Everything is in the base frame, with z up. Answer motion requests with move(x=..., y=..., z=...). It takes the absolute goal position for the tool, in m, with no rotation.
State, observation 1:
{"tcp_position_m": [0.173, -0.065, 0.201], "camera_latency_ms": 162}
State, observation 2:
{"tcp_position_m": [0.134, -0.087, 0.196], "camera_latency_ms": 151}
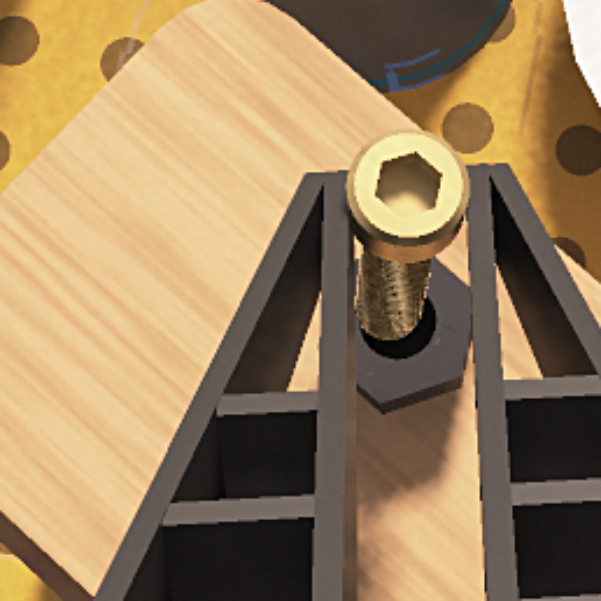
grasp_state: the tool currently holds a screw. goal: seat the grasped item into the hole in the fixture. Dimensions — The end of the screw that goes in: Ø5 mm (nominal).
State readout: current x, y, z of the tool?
[0.134, -0.087, 0.196]

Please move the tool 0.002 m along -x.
move(x=0.132, y=-0.087, z=0.196)
